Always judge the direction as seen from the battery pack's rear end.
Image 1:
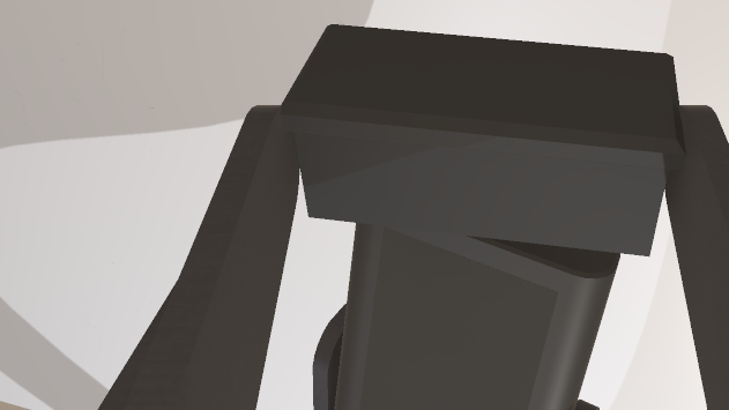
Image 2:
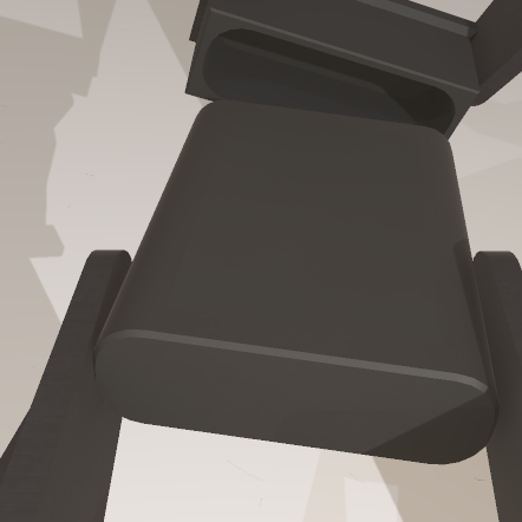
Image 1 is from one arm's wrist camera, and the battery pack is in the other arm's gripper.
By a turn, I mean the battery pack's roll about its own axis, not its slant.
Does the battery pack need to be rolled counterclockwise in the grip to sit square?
Yes

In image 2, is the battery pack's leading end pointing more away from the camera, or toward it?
Away

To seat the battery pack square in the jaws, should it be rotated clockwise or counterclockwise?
Counterclockwise
